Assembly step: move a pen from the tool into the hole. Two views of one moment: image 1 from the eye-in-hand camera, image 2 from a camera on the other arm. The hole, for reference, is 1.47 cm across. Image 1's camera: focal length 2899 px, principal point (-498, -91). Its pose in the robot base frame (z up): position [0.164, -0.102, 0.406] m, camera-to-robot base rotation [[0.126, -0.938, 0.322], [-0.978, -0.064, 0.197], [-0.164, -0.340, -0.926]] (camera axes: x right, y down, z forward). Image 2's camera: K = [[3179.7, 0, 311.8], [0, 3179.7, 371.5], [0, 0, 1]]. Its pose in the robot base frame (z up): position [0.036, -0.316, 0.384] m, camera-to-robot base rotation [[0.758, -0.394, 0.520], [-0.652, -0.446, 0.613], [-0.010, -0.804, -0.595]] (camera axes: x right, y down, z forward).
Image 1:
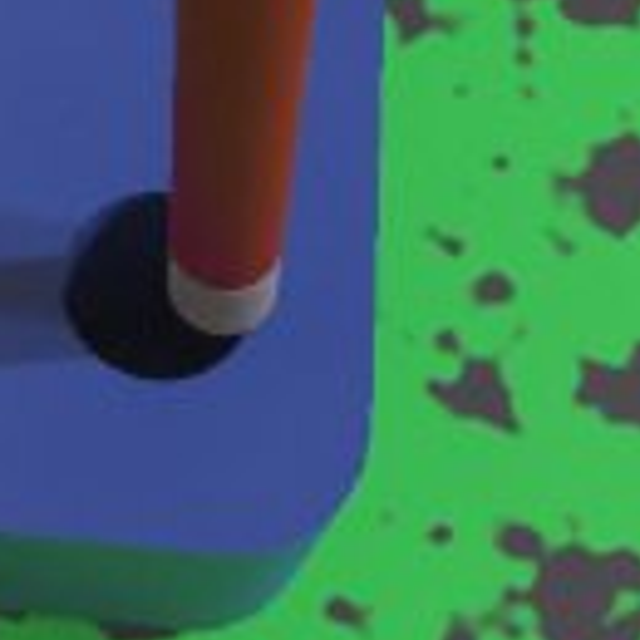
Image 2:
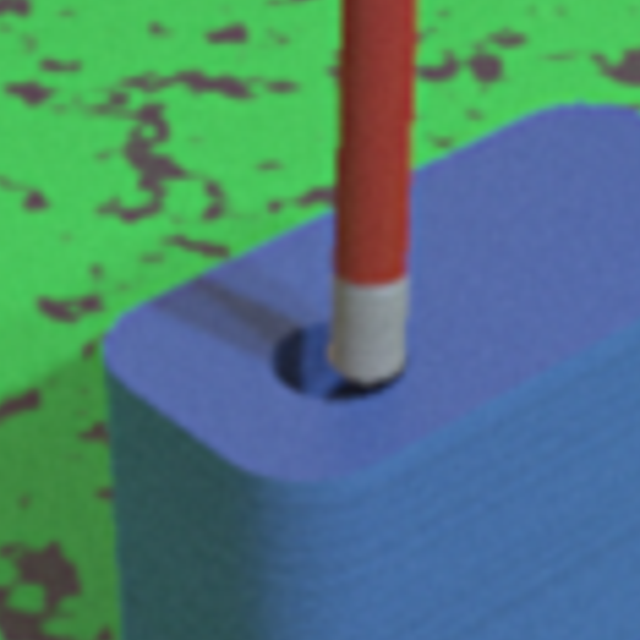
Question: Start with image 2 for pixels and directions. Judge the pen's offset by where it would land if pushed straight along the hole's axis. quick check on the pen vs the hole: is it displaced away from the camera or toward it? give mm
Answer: toward the camera, 3.6 mm
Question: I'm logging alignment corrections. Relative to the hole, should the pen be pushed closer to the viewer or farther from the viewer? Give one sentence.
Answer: It should be pushed farther from the viewer.
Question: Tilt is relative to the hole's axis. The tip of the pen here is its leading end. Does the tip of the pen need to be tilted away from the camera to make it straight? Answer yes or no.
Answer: yes
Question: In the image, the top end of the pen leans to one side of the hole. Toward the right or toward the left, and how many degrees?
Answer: Toward the right, 2°
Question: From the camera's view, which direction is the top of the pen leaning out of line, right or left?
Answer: Right
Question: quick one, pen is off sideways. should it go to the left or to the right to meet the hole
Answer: to the left
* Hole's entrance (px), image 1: (158, 285)
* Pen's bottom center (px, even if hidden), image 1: (221, 287)
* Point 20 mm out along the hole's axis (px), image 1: (171, 222)
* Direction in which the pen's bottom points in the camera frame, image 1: [0.20, 0.41, 0.89]
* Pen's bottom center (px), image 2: (366, 367)
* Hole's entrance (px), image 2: (338, 360)
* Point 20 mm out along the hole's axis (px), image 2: (337, 204)
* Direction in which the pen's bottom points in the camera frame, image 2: [-0.02, 0.85, 0.53]
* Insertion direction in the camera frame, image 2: [0.01, 0.80, 0.59]
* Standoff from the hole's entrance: 1.7 mm
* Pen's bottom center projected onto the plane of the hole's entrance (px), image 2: (366, 380)
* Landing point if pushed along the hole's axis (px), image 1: (220, 292)
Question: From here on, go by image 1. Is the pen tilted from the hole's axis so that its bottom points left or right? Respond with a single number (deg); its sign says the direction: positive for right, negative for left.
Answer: 2
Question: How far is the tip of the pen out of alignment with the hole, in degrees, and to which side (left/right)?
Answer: 2 degrees, right
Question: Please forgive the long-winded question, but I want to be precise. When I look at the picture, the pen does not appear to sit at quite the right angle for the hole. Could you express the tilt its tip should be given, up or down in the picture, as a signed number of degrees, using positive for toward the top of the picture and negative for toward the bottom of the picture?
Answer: +5°
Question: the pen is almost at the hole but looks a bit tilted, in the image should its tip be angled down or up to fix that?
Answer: its tip should be angled up.
